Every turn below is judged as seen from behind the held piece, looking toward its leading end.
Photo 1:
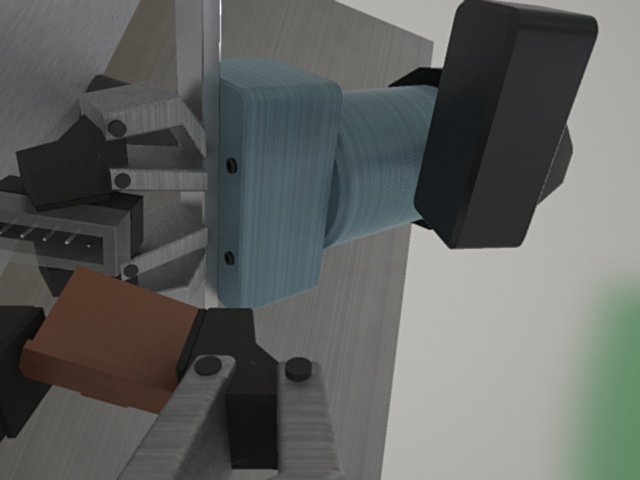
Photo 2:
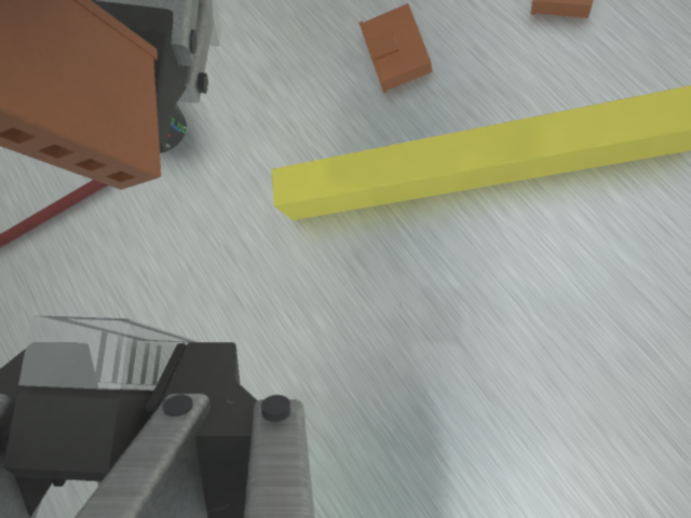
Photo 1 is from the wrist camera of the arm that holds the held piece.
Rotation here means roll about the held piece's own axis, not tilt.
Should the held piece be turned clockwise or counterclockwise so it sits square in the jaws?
Counterclockwise
